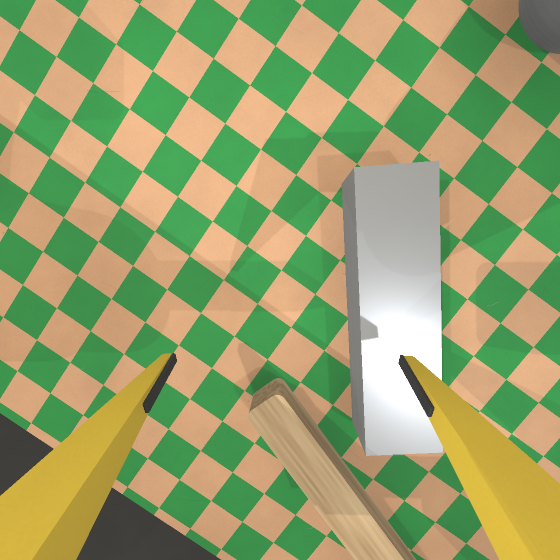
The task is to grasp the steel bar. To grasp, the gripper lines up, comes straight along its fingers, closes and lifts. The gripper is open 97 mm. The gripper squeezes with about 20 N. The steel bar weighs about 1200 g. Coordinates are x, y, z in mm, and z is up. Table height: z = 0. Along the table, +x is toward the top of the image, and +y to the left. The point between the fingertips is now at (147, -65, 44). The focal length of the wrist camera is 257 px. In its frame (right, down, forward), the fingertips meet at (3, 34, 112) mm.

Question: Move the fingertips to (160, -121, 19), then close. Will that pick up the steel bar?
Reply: Yes.

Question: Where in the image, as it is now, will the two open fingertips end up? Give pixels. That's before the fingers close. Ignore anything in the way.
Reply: (300, 316) and (489, 316)

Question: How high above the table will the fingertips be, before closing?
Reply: 19 mm
